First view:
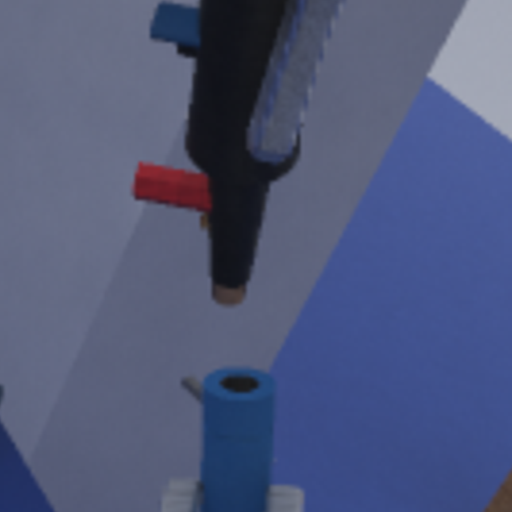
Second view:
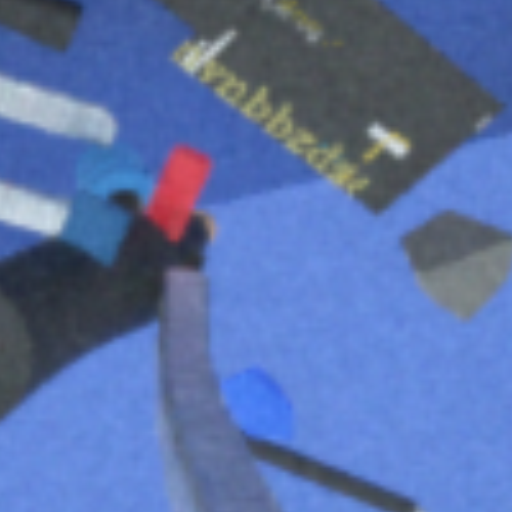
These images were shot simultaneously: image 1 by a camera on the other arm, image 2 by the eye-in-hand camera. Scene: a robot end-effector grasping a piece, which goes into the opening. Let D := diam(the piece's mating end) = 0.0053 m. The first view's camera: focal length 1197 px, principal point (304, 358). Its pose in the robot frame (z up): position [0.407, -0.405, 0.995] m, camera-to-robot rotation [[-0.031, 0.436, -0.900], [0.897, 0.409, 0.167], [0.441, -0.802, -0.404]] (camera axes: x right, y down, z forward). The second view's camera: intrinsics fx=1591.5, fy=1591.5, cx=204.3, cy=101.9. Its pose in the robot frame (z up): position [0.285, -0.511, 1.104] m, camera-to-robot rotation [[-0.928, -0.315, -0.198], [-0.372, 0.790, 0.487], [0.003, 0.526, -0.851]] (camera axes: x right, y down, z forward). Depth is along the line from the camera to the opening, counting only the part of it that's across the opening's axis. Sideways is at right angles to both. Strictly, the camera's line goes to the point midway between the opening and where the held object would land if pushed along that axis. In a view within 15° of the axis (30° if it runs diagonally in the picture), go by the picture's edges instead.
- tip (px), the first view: (228, 294)
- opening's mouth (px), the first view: (239, 383)
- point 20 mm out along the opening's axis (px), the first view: (244, 260)
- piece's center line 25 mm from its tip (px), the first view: (239, 178)
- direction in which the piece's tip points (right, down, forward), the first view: [-0.11, 0.60, 0.79]
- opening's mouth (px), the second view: (124, 208)
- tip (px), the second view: (199, 227)
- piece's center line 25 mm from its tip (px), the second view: (137, 259)
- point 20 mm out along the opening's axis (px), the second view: (139, 244)
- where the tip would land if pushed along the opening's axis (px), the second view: (188, 209)
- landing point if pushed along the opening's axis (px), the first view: (226, 356)
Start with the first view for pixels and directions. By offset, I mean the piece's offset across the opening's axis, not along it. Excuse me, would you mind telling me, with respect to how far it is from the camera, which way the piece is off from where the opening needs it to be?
Too far from the camera
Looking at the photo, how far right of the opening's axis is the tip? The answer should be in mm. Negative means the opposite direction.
-2
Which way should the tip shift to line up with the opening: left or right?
right
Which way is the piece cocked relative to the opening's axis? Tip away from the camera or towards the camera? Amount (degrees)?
27 deg away
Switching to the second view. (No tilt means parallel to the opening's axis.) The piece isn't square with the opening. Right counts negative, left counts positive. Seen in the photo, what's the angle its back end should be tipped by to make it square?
-22°
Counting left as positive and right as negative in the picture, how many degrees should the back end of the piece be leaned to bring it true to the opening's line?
-22°
